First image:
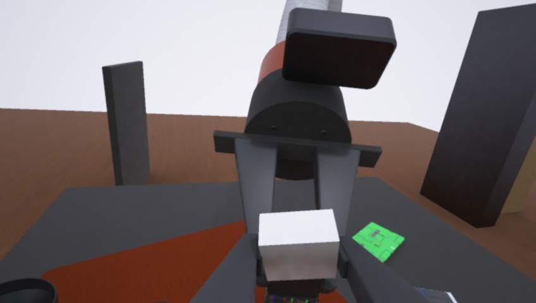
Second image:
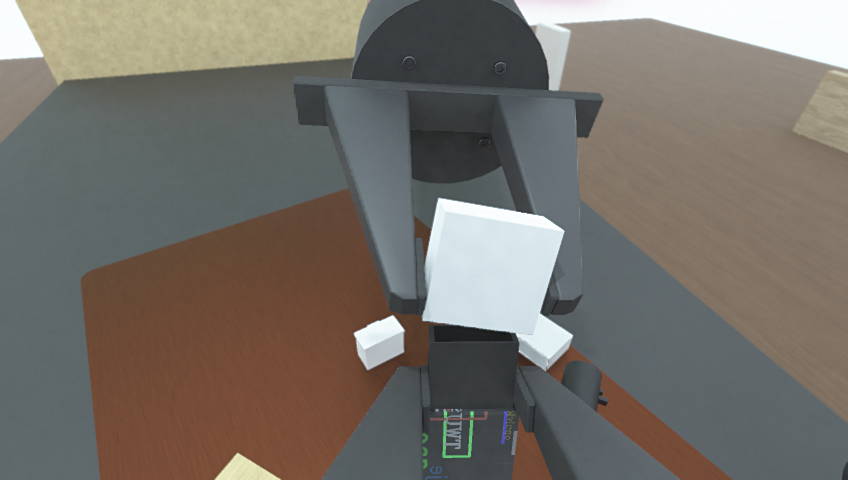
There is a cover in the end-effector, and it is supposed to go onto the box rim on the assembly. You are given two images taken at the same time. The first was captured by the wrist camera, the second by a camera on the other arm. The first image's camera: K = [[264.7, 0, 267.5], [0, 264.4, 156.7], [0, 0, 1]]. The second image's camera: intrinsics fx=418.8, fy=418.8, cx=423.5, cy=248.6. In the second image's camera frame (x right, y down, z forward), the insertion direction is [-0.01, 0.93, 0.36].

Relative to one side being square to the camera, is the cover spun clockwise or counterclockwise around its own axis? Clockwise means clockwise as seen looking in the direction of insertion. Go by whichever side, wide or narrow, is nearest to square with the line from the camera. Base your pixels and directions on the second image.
Counterclockwise
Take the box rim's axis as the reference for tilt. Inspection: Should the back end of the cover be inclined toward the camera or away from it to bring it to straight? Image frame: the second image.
The back end should be inclined 5° toward the camera.
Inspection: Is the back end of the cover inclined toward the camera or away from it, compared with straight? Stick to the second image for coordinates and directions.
The back end is inclined 5° away from the camera.
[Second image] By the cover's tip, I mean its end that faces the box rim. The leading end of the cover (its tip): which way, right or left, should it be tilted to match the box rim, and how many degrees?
Right, 10°
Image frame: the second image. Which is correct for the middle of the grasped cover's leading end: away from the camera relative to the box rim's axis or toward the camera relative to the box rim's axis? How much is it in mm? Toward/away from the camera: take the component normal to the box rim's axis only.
Away, 1.9 mm
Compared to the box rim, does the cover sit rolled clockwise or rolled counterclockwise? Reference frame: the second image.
Counterclockwise
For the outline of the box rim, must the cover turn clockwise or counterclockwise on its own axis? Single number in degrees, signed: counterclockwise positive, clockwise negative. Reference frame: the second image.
-4
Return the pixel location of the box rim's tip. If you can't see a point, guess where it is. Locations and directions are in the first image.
(298, 265)
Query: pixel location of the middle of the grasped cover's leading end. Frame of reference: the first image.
(299, 263)
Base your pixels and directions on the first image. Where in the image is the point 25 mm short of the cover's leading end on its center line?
(297, 230)
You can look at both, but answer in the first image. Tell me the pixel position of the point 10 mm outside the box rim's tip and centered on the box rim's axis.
(302, 252)
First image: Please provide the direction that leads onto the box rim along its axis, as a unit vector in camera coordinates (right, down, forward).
[-0.07, 0.79, 0.61]
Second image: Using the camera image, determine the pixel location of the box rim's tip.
(472, 333)
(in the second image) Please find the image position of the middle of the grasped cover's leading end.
(473, 315)
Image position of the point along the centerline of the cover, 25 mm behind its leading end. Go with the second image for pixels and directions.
(496, 223)
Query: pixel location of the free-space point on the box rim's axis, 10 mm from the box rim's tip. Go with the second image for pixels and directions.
(474, 299)
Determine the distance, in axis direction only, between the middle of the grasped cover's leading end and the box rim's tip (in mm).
4.2 mm
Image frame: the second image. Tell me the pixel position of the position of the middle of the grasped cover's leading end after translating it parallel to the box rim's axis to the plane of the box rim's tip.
(472, 329)
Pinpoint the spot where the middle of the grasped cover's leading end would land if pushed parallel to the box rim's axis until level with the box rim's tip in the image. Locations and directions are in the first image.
(298, 269)
